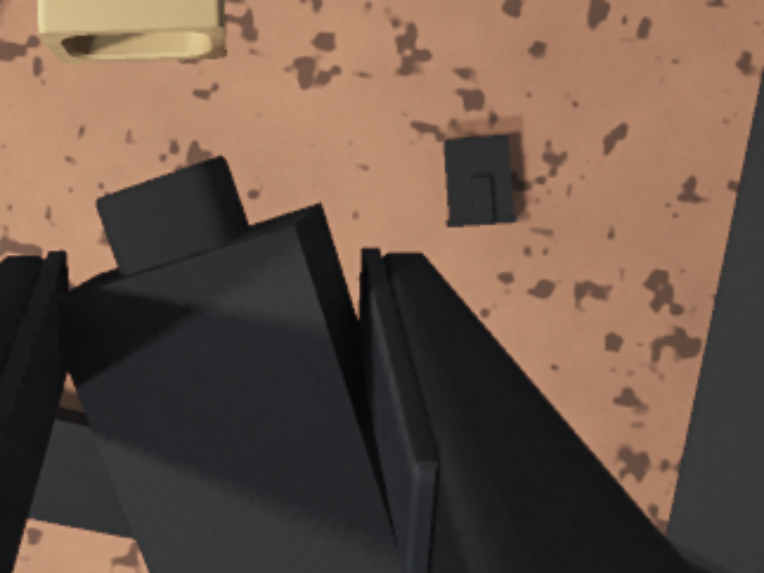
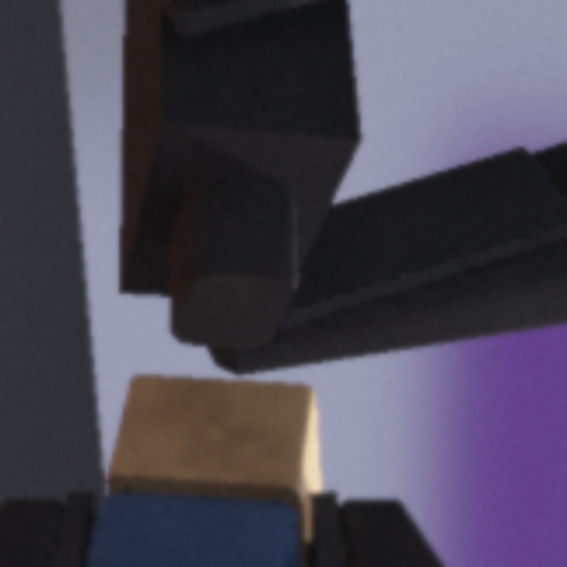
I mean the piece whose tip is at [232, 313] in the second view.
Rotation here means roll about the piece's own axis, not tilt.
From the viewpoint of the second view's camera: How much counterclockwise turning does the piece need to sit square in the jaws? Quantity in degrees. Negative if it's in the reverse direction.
15

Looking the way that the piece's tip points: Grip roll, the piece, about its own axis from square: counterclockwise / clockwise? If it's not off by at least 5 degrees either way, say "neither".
counterclockwise

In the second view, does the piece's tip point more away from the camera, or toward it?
toward

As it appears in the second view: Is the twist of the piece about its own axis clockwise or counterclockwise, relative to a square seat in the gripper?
clockwise
